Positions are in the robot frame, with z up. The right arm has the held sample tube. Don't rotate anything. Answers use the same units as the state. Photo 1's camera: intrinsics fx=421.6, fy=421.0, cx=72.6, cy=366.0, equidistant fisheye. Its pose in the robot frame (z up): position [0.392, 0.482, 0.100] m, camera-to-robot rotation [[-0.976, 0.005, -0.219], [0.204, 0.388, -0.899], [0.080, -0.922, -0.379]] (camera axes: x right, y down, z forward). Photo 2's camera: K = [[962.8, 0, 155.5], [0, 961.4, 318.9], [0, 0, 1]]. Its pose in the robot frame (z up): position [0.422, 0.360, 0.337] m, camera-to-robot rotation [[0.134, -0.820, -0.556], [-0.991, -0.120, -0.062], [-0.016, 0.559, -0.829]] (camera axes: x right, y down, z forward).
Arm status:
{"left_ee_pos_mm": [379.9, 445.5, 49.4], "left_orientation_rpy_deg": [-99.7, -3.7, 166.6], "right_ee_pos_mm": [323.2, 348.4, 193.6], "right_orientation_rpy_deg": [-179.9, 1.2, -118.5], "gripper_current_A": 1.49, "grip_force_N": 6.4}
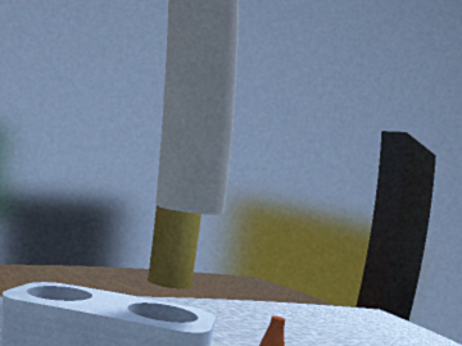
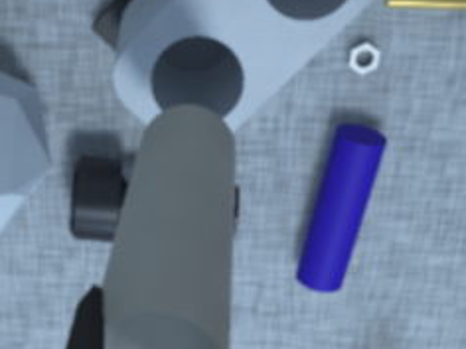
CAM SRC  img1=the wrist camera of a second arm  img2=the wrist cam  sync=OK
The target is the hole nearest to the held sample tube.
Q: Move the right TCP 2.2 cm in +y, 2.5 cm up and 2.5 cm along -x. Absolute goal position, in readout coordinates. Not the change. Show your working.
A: Now at [323.2, 348.4, 193.6]
Move by [-25.0, 22.0, 25.0]
x: 323.2 - 25.0 = 298.2
y: 348.4 + 22.0 = 370.4
z: 193.6 + 25.0 = 218.6
Final answer: [298.2, 370.4, 218.6]

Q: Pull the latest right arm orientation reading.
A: [-179.9, 1.2, -118.5]
